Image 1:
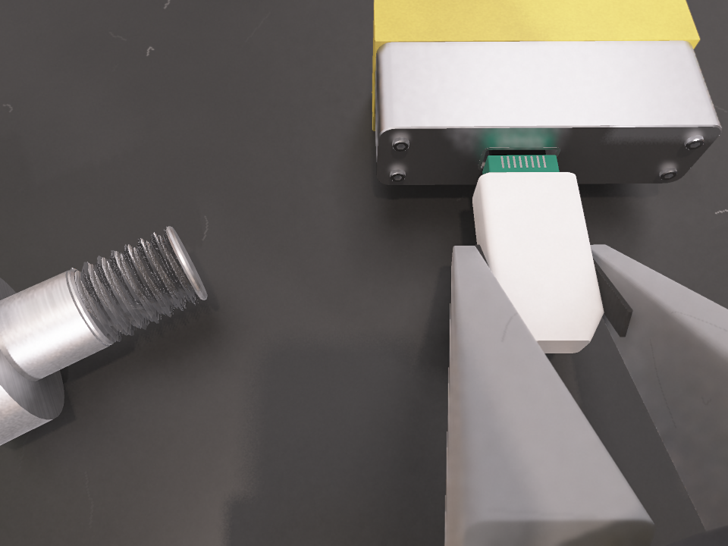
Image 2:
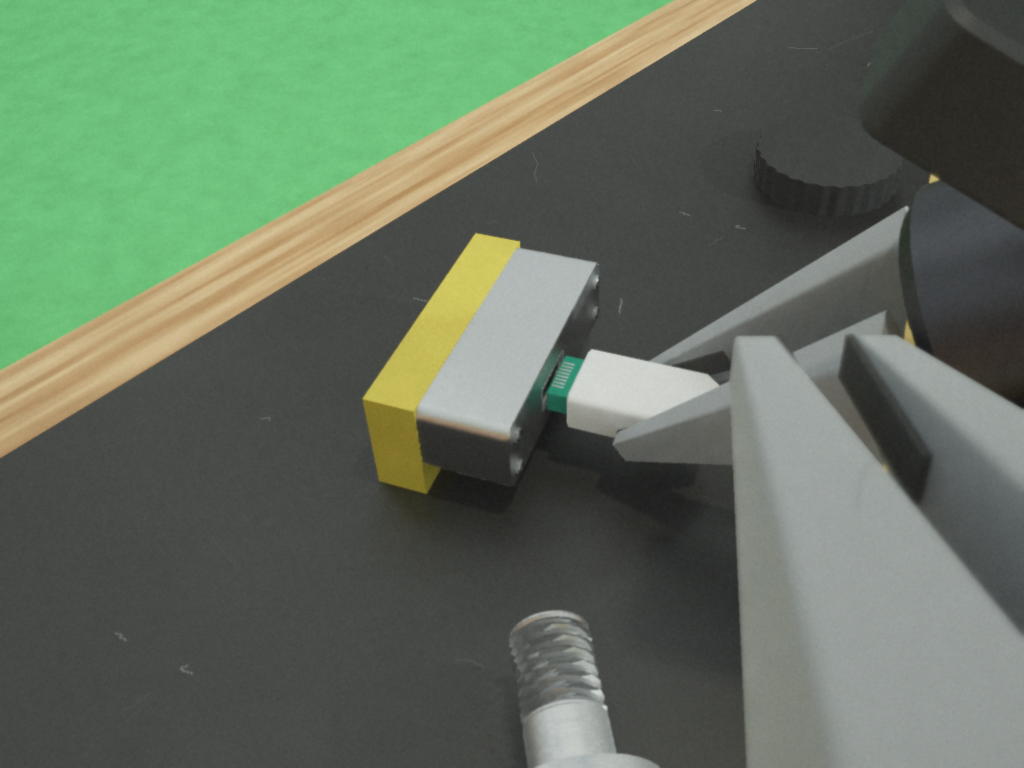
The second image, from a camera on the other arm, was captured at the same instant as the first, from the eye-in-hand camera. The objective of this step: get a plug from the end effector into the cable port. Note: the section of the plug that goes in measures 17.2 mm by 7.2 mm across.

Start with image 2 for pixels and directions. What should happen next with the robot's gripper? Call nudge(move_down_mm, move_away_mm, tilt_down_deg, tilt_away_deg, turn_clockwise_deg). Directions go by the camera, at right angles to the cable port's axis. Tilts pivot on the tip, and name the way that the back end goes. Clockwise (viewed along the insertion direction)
nudge(-0.2, -0.2, 0, 0, 0)
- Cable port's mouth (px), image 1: (518, 159)
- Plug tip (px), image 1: (518, 163)
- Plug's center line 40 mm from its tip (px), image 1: (541, 310)
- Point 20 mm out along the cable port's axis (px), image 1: (528, 227)
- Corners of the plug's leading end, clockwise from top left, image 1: (487, 154), (556, 154), (548, 171), (481, 172)
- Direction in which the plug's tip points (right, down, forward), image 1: [-0.01, -0.90, 0.43]
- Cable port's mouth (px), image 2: (552, 380)
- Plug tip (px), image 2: (556, 382)
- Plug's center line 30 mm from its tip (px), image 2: (654, 404)
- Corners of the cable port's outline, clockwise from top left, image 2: (562, 352), (562, 371), (543, 409), (542, 390)
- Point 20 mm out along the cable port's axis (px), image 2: (617, 395)
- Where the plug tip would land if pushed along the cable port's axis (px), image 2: (552, 381)
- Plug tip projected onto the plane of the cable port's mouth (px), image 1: (517, 159)
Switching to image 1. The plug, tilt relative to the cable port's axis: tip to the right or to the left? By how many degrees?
0°
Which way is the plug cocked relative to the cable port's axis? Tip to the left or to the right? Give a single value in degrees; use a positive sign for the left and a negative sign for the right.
0
